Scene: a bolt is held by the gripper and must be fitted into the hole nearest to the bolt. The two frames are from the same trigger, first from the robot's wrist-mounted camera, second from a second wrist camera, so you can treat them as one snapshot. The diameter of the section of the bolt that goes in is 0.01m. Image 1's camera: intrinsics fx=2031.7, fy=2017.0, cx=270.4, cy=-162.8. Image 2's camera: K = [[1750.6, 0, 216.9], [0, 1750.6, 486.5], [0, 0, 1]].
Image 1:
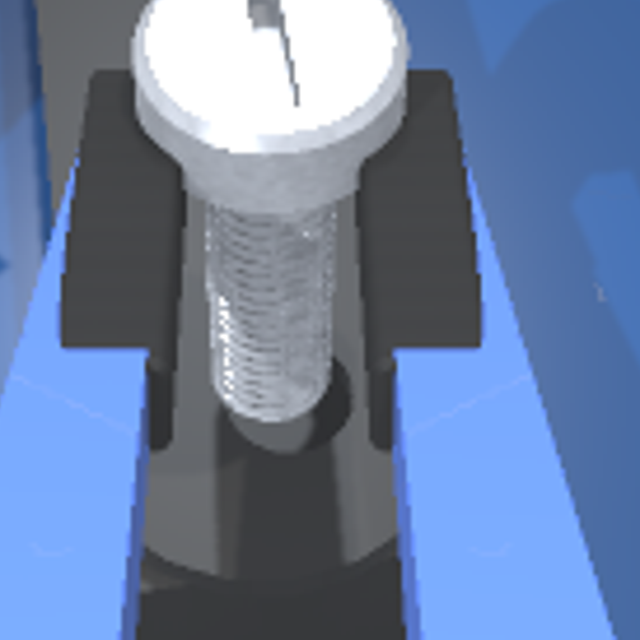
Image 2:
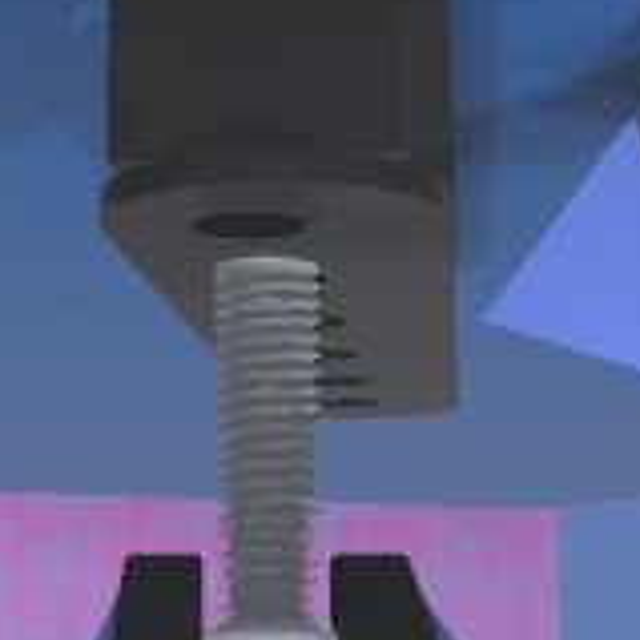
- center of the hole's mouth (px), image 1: [289, 395]
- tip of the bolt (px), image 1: [271, 372]
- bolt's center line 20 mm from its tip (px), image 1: [270, 224]
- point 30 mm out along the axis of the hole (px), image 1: [292, 176]
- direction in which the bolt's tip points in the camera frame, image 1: [0.00, 0.74, 0.67]
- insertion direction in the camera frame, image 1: [0.00, 0.73, 0.68]
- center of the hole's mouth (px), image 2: [249, 225]
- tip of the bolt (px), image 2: [266, 265]
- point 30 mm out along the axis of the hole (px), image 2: [250, 549]
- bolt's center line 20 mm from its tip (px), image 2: [267, 481]
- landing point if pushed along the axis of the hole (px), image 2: [266, 225]
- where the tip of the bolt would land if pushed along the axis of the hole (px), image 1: [271, 396]
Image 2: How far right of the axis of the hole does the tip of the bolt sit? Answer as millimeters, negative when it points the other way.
1.5
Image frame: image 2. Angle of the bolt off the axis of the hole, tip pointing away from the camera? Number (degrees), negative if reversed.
-1
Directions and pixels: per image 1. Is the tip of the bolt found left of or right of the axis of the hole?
left
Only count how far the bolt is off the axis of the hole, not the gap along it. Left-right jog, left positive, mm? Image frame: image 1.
-1.5 mm
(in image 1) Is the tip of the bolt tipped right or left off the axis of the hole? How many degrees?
0°
